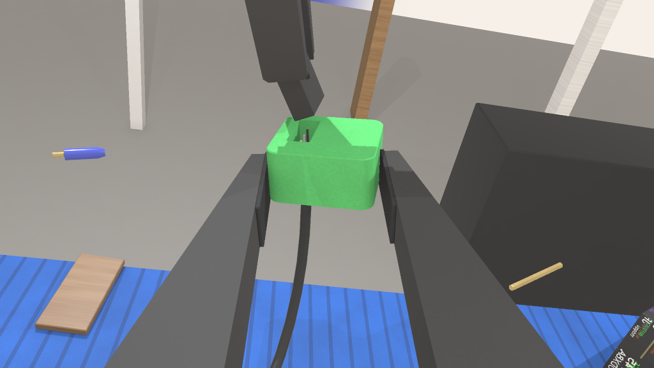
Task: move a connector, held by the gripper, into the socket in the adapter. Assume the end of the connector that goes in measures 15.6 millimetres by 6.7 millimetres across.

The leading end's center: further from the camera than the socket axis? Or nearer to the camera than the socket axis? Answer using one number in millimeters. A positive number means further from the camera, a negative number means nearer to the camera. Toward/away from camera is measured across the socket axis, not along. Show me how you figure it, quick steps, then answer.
Leading end at (310, 108), socket at (304, 130)
Gap along the axis ≈ 3.5 mm
Pushed straight in, it lands at (310, 118)
Its miss has a component of 11.3 px further from the camera
Scale that way ≈ 1.27 px/mm
Offset = 11.3 / 1.27 = 8.9 mm
Answer: 8.9

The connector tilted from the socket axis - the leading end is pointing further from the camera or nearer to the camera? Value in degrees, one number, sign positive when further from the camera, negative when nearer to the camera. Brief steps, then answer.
If it were straight, the connector would be seen about 69° from end-on
It's seen about 73° from end-on
Its tail end leans 73 - 69 = 4° further from the camera, so its leading end points nearer to the camera
Answer: -4

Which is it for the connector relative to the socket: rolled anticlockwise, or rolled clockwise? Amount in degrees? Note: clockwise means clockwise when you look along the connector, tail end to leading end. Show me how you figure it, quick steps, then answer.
Across its leading end, its midline runs from (300, 111) to (319, 105)
Matched to the socket, that would run from (300, 111) to (319, 105)
So it's rolled about 0°
Answer: 0°

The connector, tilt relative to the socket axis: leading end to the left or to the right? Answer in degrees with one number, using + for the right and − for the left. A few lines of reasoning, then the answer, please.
Leading end at (310, 108)
10 mm back along its center line: (297, 79)
If it were straight, that would be at (309, 77)
The difference has a component of 11.6 px to the left
At about 3.29 px/mm, that's 11.6 / 3.29 = 3.5 mm
Its tail end leans asin(3.5 / 10) = 20° that way, so its leading end points to the right
Answer: 20

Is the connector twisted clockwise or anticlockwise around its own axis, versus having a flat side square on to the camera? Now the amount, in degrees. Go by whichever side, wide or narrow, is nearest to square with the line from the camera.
21° clockwise

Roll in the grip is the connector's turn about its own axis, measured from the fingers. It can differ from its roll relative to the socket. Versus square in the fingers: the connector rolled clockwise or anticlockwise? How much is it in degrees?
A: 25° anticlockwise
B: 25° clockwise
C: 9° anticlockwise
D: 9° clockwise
D
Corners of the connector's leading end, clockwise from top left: (306, 102), (324, 96), (314, 115), (294, 121)
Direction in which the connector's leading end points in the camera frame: [0.37, 0.83, 0.42]
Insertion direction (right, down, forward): [0.01, 0.87, 0.49]
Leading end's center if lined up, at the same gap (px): (303, 119)
